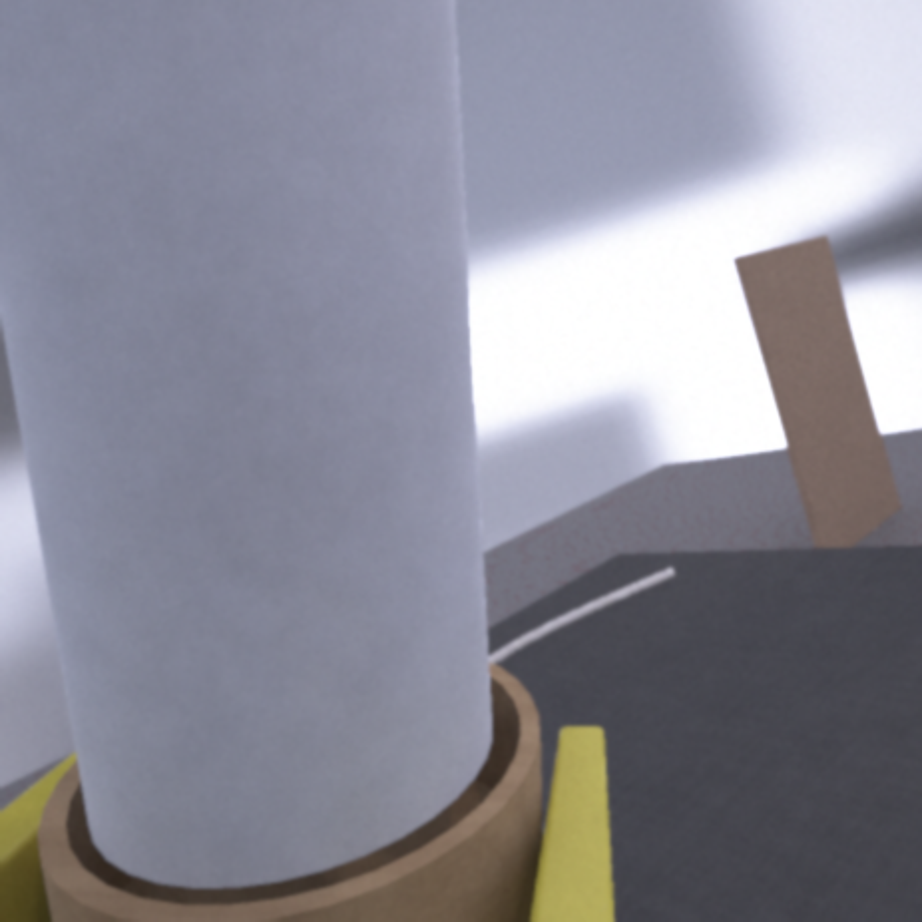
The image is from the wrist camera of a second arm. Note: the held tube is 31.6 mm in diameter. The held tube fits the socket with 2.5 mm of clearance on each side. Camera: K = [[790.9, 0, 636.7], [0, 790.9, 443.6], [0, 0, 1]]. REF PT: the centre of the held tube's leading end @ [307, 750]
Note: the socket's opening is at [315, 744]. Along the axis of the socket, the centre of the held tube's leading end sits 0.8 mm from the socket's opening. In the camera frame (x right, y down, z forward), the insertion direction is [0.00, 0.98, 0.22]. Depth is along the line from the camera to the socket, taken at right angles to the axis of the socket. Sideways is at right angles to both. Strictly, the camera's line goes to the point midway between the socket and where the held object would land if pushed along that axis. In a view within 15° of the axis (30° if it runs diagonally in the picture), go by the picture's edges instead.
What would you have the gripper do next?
Move the held tube 2.1 mm away from the camera. Then slide it straight in.
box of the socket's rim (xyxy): [66, 649, 519, 904]
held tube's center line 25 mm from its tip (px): [278, 471]
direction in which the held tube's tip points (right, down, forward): [0.01, 0.98, 0.21]
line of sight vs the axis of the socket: 59°
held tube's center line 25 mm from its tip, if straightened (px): [279, 472]
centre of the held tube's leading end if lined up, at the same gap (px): [314, 736]
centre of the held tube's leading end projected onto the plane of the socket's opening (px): [308, 759]
